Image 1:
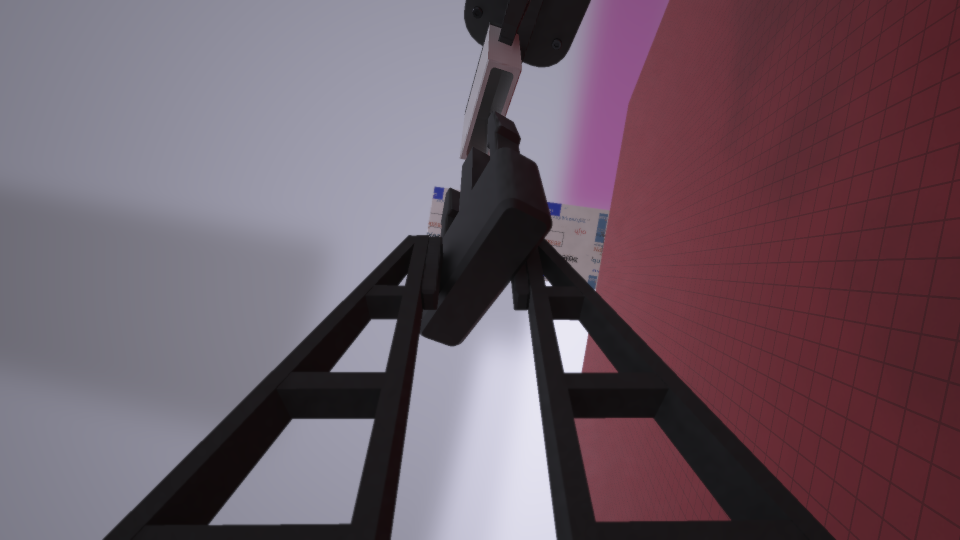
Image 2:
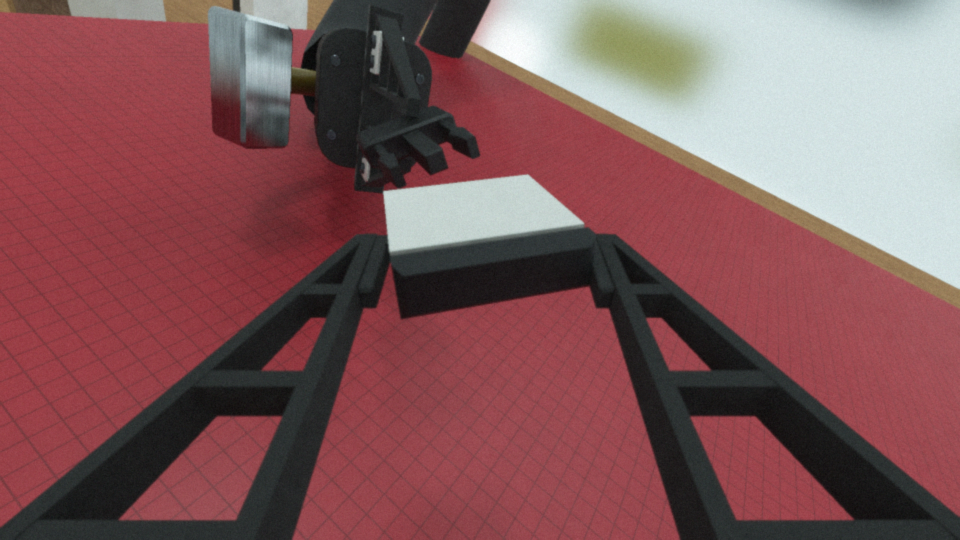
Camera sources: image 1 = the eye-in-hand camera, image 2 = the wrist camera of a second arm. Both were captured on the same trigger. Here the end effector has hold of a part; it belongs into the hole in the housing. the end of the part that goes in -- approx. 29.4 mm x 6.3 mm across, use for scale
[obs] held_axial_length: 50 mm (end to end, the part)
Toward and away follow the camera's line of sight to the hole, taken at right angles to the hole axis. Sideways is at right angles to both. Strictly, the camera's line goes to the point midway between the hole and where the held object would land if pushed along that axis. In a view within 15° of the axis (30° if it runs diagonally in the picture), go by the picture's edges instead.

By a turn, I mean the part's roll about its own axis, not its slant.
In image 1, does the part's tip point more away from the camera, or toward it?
away

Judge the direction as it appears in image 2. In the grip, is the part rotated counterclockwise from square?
yes

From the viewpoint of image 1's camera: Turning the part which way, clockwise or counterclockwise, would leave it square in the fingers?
counterclockwise

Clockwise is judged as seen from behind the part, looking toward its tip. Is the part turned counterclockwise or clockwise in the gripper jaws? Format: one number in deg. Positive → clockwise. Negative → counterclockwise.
28.4

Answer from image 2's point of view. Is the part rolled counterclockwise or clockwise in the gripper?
counterclockwise
